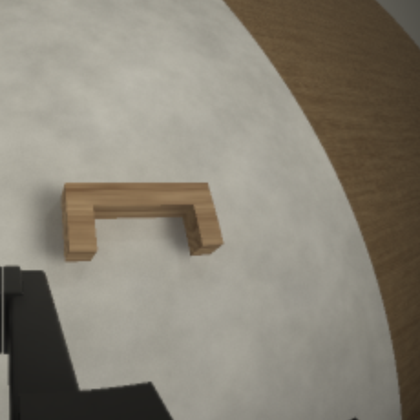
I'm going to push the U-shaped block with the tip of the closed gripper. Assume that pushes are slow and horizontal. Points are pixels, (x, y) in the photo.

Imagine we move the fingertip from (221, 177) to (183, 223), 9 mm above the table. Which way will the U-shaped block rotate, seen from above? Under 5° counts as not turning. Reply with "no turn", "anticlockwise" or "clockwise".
clockwise
